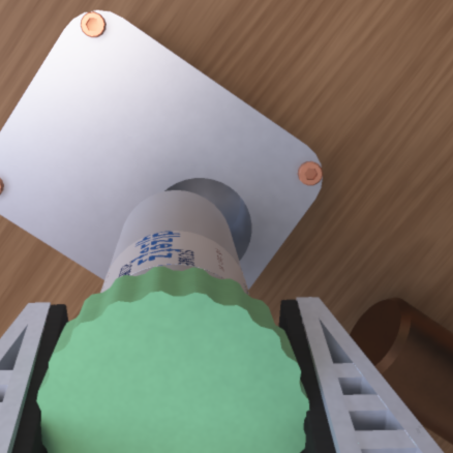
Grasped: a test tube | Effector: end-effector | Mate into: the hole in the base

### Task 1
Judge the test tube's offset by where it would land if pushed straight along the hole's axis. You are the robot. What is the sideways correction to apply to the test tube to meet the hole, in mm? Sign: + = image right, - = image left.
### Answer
+6.0 mm
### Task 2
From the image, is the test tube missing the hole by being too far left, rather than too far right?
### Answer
Yes
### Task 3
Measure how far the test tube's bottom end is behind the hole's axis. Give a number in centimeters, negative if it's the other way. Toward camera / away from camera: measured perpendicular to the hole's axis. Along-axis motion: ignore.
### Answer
-0.33
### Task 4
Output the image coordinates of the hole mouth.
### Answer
(199, 229)
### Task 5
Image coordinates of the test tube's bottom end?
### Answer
(176, 243)
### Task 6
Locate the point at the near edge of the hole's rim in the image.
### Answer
(196, 178)
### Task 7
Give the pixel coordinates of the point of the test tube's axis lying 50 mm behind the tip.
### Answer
(174, 343)
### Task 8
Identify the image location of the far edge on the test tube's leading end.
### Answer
(178, 290)
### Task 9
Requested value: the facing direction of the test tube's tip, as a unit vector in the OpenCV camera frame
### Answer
[-0.01, -0.18, 0.98]
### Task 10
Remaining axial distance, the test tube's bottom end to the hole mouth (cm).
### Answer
2.22 cm
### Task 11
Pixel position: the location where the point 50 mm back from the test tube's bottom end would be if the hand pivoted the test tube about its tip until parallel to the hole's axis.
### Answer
(174, 343)
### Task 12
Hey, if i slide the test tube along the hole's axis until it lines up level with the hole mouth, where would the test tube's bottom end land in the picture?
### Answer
(176, 218)
